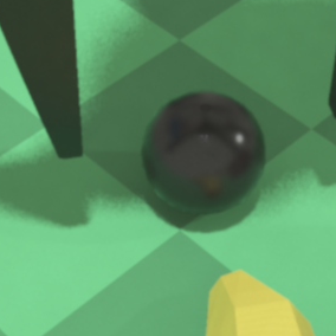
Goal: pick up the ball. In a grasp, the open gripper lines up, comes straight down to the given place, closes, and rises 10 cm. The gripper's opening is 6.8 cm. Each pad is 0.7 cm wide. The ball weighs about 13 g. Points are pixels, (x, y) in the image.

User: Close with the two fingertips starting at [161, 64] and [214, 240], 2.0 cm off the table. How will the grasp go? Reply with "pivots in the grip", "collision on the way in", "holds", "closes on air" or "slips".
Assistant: holds
